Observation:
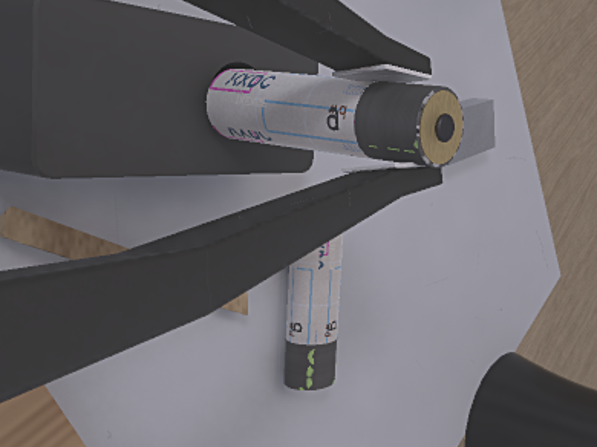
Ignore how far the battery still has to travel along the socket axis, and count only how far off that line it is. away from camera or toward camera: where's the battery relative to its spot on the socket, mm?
toward camera, 4.3 mm
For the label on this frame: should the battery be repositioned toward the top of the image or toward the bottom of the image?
Top
